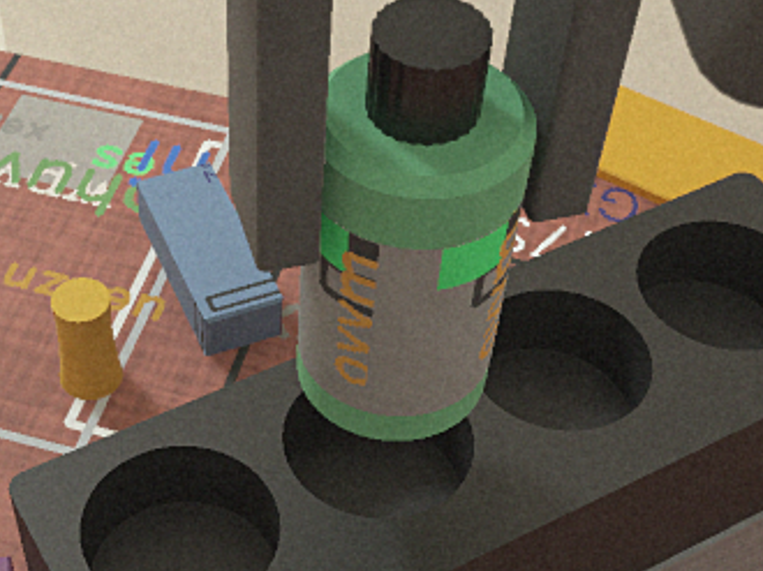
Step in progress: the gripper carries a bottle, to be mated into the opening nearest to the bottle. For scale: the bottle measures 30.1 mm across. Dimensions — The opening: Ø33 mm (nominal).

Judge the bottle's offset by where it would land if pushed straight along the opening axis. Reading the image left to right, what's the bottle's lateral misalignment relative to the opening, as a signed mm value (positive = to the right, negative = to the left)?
+1 mm
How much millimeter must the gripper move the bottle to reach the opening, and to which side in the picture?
1 mm to the left
